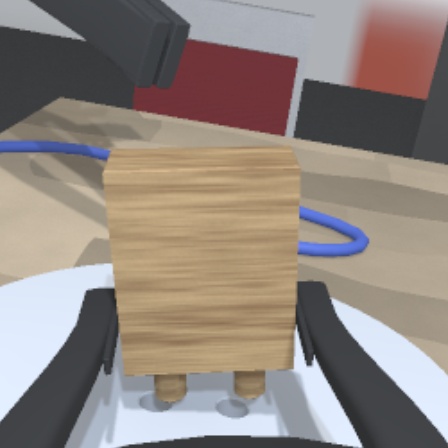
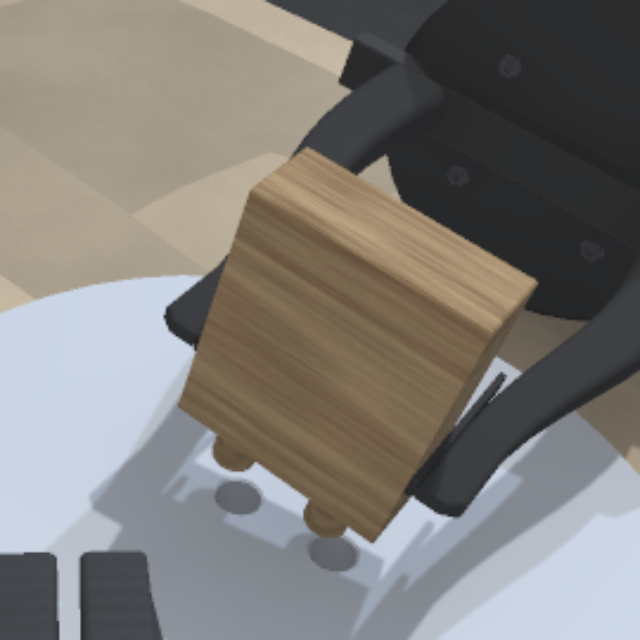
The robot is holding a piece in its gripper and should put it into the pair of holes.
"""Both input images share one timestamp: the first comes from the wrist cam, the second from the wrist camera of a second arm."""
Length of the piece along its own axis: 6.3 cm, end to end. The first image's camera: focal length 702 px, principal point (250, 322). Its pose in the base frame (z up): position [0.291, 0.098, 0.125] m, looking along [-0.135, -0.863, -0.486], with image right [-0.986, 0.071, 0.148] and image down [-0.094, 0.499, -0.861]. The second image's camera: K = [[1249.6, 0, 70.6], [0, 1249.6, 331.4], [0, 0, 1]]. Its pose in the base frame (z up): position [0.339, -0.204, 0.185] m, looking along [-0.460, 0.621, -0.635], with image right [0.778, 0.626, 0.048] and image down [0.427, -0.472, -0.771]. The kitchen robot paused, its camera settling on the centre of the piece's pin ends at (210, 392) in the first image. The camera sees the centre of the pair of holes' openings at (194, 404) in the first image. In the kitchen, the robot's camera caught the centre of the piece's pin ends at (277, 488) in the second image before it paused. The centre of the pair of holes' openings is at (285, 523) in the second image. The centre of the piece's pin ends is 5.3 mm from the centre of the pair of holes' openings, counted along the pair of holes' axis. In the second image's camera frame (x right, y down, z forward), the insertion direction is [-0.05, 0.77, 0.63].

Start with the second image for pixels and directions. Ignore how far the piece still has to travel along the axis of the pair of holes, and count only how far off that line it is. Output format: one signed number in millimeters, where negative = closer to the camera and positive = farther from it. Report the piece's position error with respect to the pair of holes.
2.9
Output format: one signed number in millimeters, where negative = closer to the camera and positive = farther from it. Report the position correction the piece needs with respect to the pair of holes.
-2.9
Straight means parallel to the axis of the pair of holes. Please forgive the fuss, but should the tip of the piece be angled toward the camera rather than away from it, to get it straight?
Yes
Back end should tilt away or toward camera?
away
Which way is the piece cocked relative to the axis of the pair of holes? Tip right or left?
Left
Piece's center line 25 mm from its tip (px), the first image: (207, 308)
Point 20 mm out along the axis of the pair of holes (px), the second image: (303, 445)
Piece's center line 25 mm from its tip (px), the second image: (318, 399)
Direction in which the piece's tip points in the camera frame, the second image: [-0.16, 0.70, 0.70]
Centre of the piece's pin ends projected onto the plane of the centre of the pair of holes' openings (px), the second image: (273, 508)
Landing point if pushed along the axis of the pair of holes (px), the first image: (208, 409)
